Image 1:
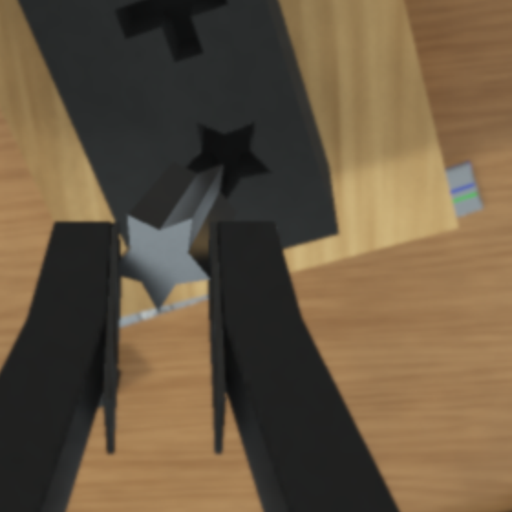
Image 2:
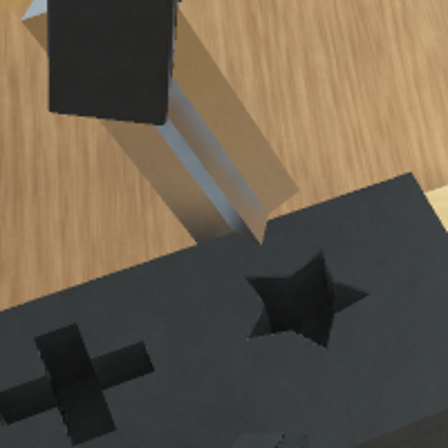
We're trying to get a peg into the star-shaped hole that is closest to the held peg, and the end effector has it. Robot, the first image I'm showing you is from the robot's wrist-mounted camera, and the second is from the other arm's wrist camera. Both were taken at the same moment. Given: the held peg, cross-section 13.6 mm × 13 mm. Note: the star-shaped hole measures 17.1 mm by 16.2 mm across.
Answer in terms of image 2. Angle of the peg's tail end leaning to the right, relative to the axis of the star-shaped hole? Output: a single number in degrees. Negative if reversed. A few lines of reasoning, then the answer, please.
Tip at (243, 205)
10 mm back along its center line: (207, 155)
If it were straight, that would be at (229, 146)
The difference has a component of 23.2 px to the left
At about 8.92 px/mm, that's 23.2 / 8.92 = 2.6 mm
Its tail end leans asin(2.6 / 10) = 15° that way, so its tip points to the right
Answer: -15
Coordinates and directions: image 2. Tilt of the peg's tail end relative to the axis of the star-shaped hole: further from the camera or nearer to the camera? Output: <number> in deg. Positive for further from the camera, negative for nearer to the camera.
-2
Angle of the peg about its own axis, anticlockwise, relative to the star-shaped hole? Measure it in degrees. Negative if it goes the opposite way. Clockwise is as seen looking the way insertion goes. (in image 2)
-2
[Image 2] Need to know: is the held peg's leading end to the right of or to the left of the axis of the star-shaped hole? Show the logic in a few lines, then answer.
Tip at (243, 205), star-shaped hole at (302, 300)
Gap along the axis ≈ 23.7 mm
Pushed straight in, it lands at (273, 327)
Its miss has a component of 34.1 px to the left
Scale that way ≈ 7.7 px/mm
Offset = 34.1 / 7.7 = 4.4 mm
Answer: Left
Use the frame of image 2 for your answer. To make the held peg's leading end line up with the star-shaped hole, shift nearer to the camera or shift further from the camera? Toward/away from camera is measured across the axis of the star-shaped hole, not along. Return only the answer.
Further
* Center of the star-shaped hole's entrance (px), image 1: (225, 159)
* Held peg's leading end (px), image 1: (197, 197)
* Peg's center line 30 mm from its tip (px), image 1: (169, 241)
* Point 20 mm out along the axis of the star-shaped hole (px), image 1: (222, 207)
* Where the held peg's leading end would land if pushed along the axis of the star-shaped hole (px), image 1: (203, 140)
